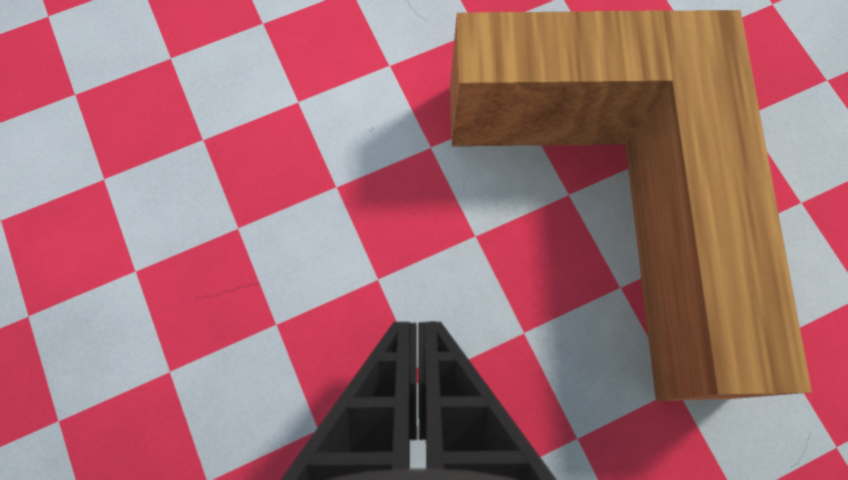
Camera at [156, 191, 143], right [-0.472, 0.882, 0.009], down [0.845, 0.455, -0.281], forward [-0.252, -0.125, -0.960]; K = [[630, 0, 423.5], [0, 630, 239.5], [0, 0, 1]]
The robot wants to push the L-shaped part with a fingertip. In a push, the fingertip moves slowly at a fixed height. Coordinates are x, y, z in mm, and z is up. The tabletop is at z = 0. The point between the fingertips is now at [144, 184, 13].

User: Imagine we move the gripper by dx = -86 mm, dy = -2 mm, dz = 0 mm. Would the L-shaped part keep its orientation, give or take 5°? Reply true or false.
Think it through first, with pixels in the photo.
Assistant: The push goes from [417, 350] to [580, 27].
In the photo, it goes mostly up.
The center of mass is at [642, 163]. Projected to the push's height, it's at [638, 167].
The push's line passes left of the center of mass.
Pushing up, left of the center of mass, turns it clockwise.
Answer: false

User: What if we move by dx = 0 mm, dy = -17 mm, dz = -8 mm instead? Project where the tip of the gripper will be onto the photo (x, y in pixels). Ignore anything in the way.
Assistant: [348, 316]

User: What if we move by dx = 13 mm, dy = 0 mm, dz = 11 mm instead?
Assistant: [384, 408]
